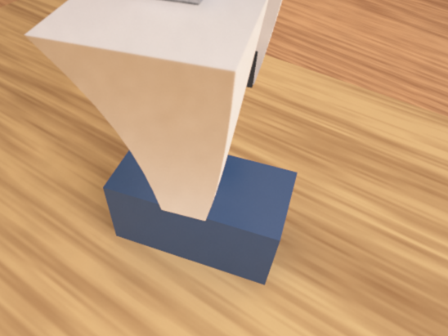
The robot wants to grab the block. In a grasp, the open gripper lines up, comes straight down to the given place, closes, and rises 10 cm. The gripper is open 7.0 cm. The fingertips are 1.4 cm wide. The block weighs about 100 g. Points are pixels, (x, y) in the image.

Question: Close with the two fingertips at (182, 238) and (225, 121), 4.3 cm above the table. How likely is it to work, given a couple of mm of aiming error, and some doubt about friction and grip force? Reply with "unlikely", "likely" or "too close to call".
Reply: unlikely
